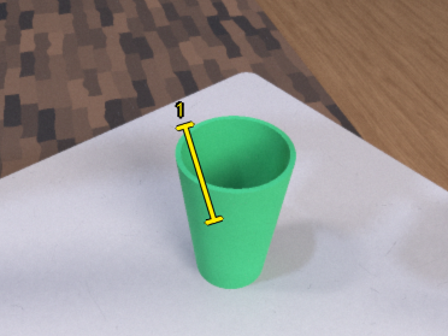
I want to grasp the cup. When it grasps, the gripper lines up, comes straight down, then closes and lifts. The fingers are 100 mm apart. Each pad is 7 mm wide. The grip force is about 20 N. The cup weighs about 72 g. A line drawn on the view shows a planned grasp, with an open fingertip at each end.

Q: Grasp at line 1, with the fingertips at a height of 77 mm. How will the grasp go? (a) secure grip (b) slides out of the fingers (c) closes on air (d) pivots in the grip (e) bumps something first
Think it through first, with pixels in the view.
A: Open fingertips: (184, 126) and (214, 220)
Way in: a finger hits the cup at (224, 187).
Answer: e
